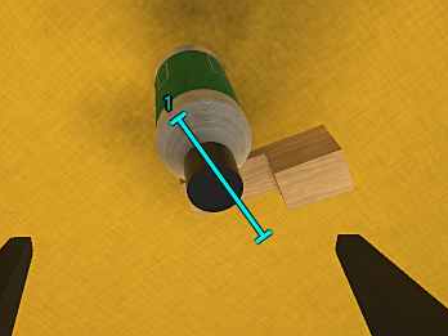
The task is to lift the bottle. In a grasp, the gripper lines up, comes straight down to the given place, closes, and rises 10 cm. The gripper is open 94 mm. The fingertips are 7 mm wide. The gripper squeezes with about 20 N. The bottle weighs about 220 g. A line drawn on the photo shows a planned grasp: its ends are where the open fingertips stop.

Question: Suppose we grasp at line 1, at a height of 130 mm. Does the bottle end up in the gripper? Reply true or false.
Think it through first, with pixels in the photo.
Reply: Open fingertips: [178, 118] and [263, 236]
Way in: clear.
The fingers overlap it by 25 mm from their tips.
Width at the pads: 33 mm
Once gripped, the pads press on it head-on.
Weight: about 220 g
Center of mass: [196, 111], 1 mm horizontally from the middle of where it's gripped
The pads can hold that.
Answer: true
